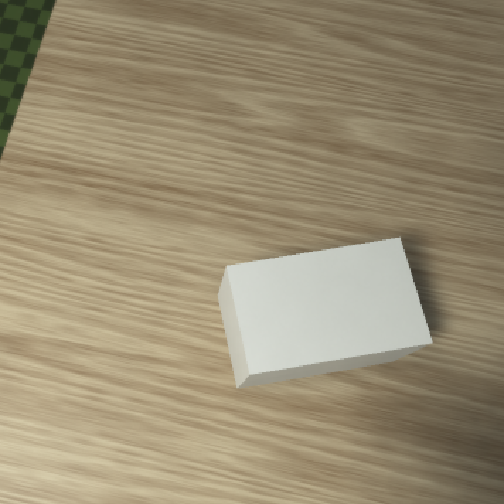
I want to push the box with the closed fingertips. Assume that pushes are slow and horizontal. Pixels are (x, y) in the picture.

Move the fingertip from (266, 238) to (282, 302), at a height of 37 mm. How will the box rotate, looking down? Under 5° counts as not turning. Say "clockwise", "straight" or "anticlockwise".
anticlockwise
